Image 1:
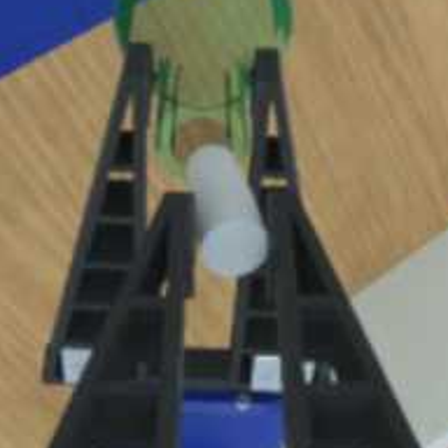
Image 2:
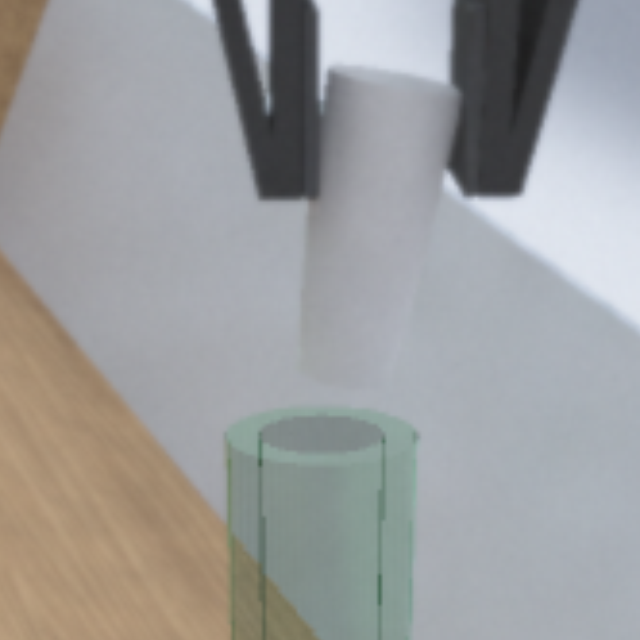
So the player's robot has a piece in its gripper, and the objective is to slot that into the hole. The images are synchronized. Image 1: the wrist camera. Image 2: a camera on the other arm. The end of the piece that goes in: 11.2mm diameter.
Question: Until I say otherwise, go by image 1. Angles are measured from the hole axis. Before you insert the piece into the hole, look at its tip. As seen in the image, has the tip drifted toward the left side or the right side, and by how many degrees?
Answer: The left side, 9 degrees
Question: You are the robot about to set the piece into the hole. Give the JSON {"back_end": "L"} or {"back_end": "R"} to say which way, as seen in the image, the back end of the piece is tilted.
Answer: {"back_end": "R"}
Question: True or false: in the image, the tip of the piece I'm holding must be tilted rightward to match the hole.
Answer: True
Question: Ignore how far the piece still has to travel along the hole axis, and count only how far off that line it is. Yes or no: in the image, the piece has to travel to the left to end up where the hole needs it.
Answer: Yes
